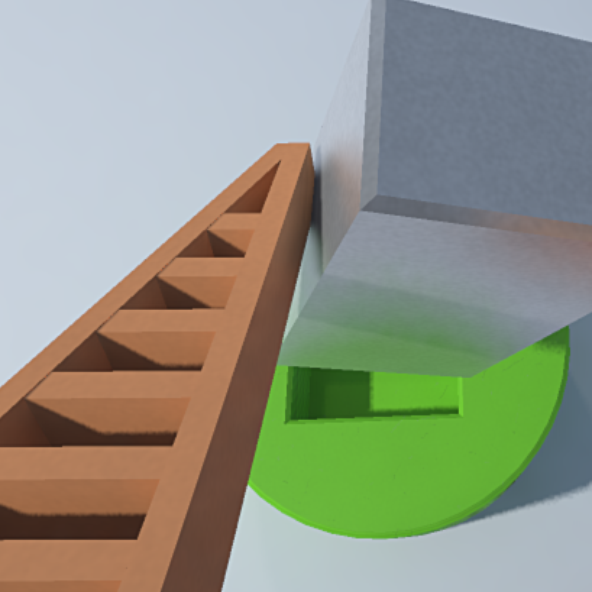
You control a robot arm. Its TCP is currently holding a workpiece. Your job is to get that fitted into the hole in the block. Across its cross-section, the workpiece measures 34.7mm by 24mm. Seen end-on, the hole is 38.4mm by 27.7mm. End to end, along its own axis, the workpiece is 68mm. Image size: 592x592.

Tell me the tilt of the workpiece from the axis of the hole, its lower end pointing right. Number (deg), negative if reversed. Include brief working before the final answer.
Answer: Lower end at [375, 305]
50 mm back along its center line: [475, 192]
If it were straight, that would be at [323, 185]
The difference has a component of 148.7 px right
At about 8.43 px/mm, that's 148.7 / 8.43 = 17.6 mm
Its tail end leans asin(17.6 / 50) = 21° that way, so its lower end points left
=> -21

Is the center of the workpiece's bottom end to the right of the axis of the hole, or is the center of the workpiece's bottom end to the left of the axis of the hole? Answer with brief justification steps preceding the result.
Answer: Lower end at [375, 305], hole at [374, 355]
Gap along the axis ≈ 44.7 mm
Pushed straight in, it lands at [398, 358]
Its miss has a component of 24.0 px right
Scale that way ≈ 4.28 px/mm
Offset = 24.0 / 4.28 = 5.6 mm
=> right

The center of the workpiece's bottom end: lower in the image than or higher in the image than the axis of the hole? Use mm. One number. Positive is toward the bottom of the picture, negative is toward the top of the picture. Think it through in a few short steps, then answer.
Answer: Lower end at [375, 305], hole at [374, 355]
Gap along the axis ≈ 44.7 mm
Pushed straight in, it lands at [398, 358]
Its miss has a component of 3.3 px toward the bottom of the picture
Scale that way ≈ 4.28 px/mm
Offset = 3.3 / 4.28 = 0.8 mm
=> 0.8
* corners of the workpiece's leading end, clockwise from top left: [289, 237], [460, 258], [461, 372], [277, 359]
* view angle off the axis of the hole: 14 degrees
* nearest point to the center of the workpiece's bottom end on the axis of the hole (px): [344, 301]
